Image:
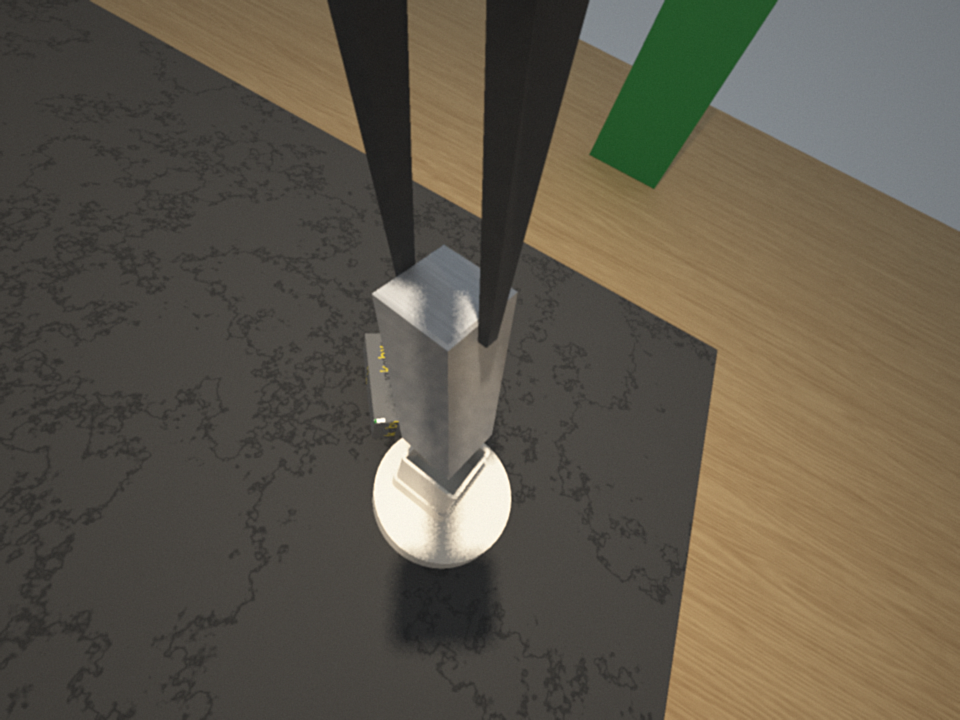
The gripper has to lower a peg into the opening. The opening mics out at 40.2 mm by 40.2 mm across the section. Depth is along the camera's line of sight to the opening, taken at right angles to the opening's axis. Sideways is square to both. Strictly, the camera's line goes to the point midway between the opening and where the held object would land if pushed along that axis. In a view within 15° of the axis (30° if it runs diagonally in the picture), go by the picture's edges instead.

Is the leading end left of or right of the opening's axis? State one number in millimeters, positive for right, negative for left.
-4.7

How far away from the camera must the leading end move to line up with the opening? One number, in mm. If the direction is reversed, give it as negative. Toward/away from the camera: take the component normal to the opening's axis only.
15.6

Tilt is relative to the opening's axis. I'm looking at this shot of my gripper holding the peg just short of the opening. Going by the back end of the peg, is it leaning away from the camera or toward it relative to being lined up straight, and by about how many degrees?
Toward the camera, 6°

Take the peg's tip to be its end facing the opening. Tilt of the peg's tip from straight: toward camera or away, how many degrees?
Away, 6°

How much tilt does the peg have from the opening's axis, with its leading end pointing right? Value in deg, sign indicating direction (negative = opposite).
11

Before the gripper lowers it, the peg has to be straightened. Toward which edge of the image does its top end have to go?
Right

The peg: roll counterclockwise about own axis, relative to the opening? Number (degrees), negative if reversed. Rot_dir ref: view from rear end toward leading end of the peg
-7

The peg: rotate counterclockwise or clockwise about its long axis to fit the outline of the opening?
Counterclockwise

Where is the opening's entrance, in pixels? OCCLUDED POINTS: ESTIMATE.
(447, 454)

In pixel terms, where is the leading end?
(447, 437)

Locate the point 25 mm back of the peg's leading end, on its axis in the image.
(447, 416)

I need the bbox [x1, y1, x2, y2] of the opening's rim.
[405, 417, 486, 495]

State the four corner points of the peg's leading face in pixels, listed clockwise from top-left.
(405, 438), (446, 400), (488, 435), (448, 477)

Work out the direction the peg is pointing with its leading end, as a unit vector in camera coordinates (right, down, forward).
[-0.05, 0.57, 0.82]

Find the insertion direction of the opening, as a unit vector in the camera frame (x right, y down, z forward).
[-0.26, 0.57, 0.78]

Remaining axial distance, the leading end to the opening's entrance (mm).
50.2 mm

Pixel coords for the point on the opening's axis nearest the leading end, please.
(465, 419)

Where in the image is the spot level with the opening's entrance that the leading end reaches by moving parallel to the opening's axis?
(431, 470)

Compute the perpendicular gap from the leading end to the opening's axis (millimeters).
16.3
